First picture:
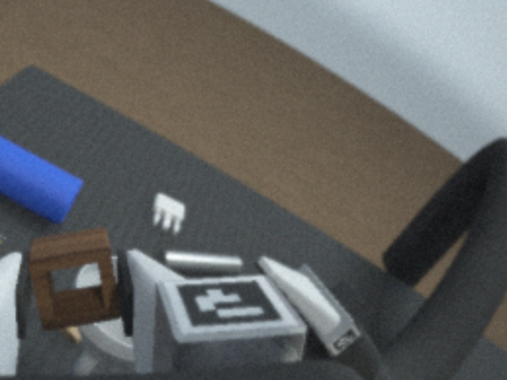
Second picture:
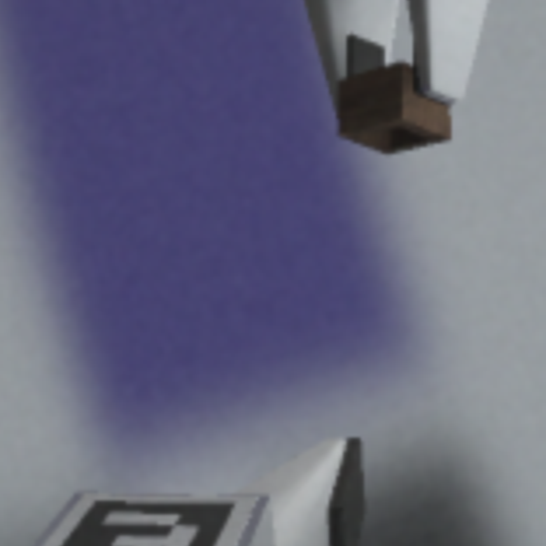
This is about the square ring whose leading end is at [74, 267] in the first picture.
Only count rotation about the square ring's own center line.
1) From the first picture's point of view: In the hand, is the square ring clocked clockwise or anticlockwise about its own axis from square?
anticlockwise
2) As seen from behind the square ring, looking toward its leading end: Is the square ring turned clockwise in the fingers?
no
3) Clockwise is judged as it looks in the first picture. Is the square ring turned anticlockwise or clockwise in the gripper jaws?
anticlockwise
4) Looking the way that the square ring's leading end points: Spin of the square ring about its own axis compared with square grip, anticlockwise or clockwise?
anticlockwise
